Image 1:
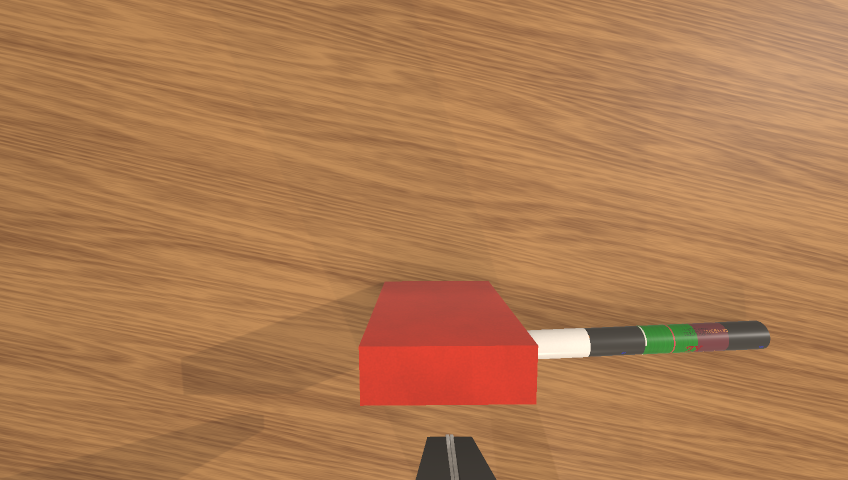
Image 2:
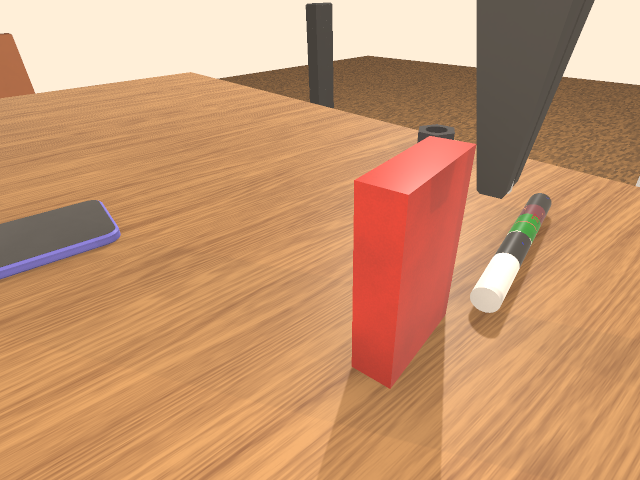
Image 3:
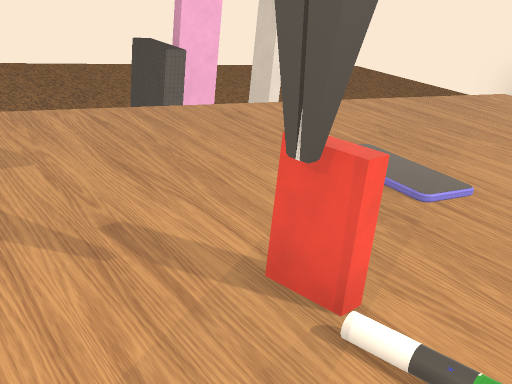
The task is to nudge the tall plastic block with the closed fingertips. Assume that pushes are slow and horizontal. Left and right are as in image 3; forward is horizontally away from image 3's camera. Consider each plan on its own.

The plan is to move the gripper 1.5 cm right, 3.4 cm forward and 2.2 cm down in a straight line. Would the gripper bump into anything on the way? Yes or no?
Yes

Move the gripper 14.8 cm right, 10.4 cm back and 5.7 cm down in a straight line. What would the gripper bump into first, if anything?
Nothing
